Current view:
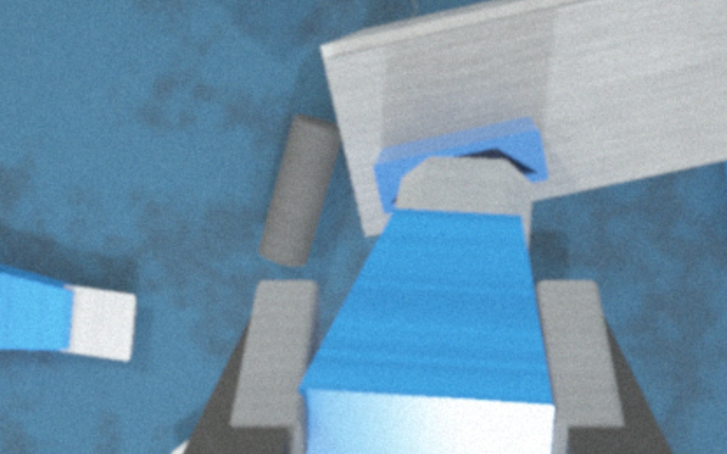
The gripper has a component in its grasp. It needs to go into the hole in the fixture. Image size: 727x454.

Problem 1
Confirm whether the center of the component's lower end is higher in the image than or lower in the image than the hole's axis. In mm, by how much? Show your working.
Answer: Tip at [467, 168], hole at [460, 172]
Gap along the axis ≈ 10.6 mm
Pushed straight in, it lands at [467, 159]
Its miss has a component of 13.1 px up in the image
Scale that way ≈ 6.23 px/mm
Offset = 13.1 / 6.23 = 2.1 mm
Answer: Higher, 2.1 mm
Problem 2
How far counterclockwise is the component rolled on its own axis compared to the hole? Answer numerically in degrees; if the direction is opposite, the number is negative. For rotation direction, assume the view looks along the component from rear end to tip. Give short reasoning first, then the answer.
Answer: Across its tip, its midline runs from [408, 164] to [527, 171]
Matched to the hole, that would run from [410, 177] to [526, 158]
So it's rolled about 14° clockwise
Answer: -14
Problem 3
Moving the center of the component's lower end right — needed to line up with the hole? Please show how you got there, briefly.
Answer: Tip at [467, 168], hole at [460, 172]
Gap along the axis ≈ 10.6 mm
Pushed straight in, it lands at [467, 159]
Its miss has a component of 6.3 px right
Scale that way ≈ 6.25 px/mm
Offset = 6.3 / 6.25 = 1.0 mm
Answer: No
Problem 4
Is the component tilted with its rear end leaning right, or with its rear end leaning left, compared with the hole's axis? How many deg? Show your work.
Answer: Tip at [467, 168]
50 mm back along its center line: [433, 377]
If it were straight, that would be at [473, 227]
The difference has a component of 38.5 px left
At about 8.62 px/mm, that's 38.5 / 8.62 = 4.5 mm
Its rear end leans asin(4.5 / 50) = 5° that way, so its tip points right
Answer: Left, 5°
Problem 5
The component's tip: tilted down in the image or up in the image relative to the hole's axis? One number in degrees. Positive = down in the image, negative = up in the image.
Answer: -22
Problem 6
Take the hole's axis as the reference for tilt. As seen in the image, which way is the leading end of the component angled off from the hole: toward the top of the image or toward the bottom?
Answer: top
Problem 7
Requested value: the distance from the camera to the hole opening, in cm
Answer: 20.1 cm
